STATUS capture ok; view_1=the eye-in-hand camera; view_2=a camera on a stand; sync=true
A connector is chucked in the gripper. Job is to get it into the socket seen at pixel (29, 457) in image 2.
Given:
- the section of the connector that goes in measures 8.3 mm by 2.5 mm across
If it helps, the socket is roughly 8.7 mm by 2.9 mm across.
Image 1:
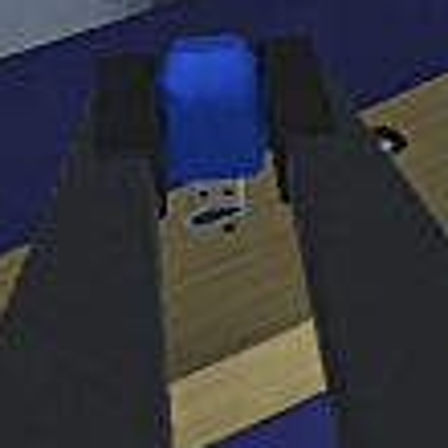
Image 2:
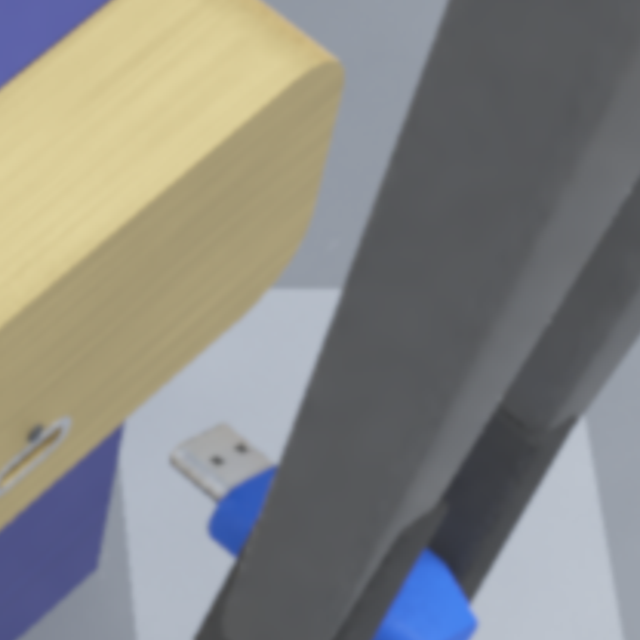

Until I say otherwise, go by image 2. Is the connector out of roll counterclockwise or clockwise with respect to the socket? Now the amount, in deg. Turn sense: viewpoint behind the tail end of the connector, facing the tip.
clockwise, 25°
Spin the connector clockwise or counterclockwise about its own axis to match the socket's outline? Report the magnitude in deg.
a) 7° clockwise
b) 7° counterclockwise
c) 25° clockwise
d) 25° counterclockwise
d
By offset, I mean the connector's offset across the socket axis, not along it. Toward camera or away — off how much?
8 mm toward the camera.
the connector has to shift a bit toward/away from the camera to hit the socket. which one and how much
away, 8 mm
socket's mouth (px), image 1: (215, 214)
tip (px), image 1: (217, 204)
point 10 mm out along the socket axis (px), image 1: (210, 166)
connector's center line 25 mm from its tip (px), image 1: (209, 67)
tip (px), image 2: (196, 442)
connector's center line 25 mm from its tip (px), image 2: (412, 621)
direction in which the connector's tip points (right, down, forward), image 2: [-0.70, -0.58, 0.40]
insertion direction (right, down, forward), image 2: [-0.72, -0.59, 0.37]
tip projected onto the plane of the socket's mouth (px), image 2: (82, 348)
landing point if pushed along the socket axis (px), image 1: (224, 269)
